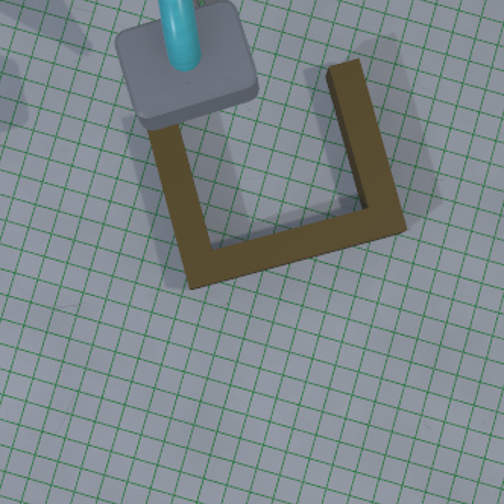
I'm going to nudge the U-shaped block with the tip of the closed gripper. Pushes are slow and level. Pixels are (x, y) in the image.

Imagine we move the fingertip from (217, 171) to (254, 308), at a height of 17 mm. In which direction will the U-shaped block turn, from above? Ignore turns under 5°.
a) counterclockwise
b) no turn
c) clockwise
a

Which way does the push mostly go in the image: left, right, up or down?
down
